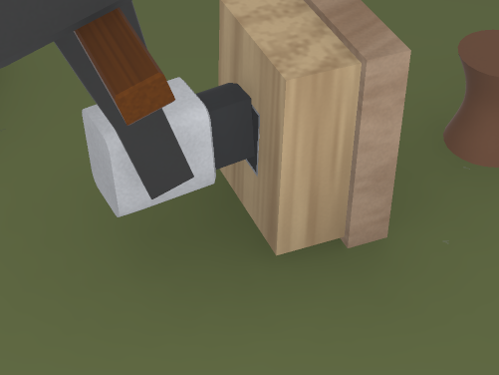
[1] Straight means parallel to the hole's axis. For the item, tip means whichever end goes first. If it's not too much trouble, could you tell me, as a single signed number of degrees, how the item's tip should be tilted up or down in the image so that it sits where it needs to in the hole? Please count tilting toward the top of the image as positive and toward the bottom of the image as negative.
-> -5°

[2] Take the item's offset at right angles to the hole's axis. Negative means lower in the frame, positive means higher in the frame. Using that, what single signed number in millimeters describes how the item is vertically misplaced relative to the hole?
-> +4 mm

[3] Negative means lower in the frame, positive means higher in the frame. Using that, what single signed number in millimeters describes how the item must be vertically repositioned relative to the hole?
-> -4 mm

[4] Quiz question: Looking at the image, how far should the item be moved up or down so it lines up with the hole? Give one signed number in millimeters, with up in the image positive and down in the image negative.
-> -4 mm

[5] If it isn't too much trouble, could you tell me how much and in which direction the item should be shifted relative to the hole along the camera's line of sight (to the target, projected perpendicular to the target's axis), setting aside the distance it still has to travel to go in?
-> 2 mm away from the camera

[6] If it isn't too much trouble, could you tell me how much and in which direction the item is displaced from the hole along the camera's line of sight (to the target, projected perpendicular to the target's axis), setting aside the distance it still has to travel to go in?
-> 2 mm toward the camera

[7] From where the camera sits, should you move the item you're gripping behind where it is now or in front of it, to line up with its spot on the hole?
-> Behind

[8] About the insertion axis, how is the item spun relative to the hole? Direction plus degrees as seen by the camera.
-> CCW 3°

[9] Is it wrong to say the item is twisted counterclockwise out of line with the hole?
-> No
